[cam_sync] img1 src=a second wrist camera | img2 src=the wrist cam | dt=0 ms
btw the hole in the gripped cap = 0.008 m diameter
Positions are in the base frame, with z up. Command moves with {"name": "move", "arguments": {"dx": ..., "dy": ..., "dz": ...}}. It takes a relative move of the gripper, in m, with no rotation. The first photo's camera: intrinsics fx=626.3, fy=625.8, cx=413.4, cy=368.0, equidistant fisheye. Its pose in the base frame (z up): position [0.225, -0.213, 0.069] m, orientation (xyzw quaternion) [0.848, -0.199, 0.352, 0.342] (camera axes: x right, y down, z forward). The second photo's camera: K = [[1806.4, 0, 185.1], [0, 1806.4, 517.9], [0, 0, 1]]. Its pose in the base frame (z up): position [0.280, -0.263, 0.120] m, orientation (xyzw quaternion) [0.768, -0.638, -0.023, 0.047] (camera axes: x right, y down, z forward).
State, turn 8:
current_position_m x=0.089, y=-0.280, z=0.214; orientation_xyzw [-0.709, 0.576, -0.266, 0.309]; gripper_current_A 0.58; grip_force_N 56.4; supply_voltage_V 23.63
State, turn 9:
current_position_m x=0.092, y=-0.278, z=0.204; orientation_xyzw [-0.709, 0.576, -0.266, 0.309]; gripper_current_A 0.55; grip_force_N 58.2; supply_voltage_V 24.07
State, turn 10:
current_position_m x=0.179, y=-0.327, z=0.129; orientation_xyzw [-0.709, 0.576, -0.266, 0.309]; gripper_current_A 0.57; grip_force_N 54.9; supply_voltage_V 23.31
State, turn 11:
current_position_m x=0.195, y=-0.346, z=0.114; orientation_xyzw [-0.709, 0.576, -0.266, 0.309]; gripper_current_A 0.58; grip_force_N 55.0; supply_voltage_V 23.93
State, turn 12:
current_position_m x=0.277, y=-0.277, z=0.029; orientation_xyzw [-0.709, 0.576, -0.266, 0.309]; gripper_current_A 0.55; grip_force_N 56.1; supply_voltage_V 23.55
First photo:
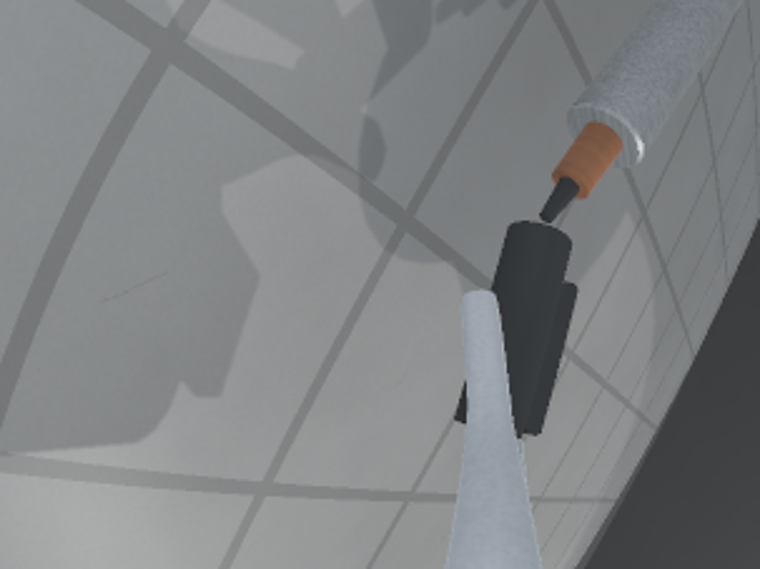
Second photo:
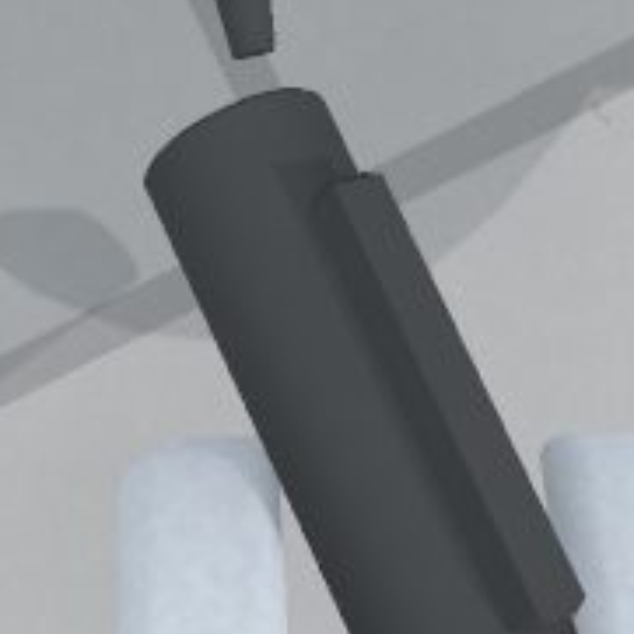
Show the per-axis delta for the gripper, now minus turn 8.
x=0.188, y=0.003, z=-0.185
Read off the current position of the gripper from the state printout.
x=0.277, y=-0.277, z=0.029
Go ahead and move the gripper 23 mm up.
{"name": "move", "arguments": {"dx": 0.000, "dy": 0.000, "dz": 0.023}}
